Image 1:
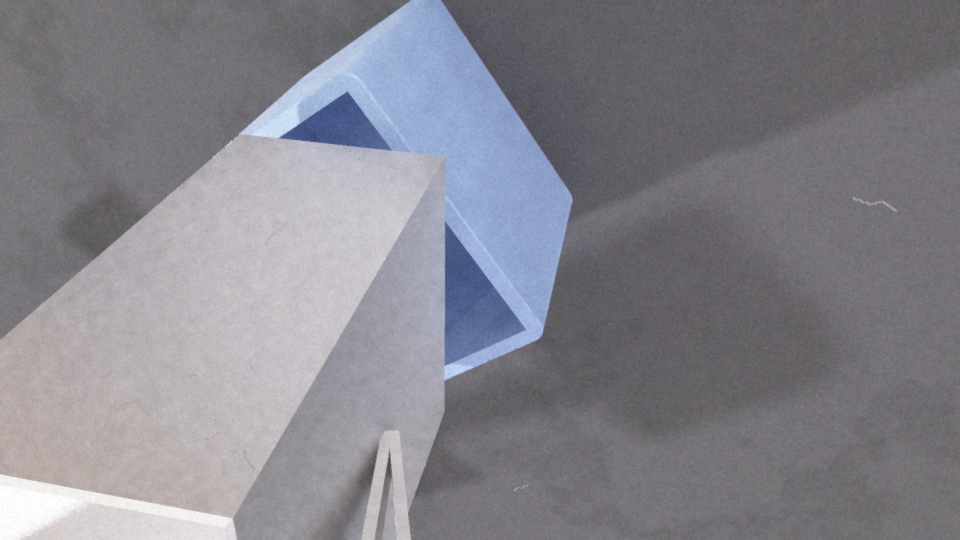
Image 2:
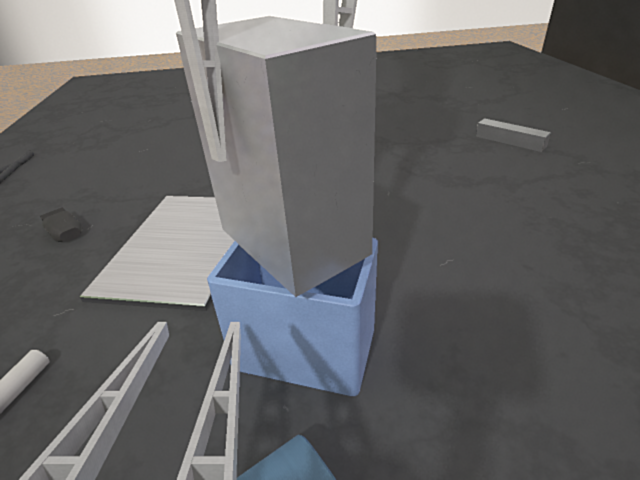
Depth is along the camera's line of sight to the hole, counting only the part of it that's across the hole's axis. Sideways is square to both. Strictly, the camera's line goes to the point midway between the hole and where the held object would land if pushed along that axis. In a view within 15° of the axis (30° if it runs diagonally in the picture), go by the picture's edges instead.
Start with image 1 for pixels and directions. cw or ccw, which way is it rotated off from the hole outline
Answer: cw
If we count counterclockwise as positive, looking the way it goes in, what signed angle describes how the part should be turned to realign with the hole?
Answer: 36°
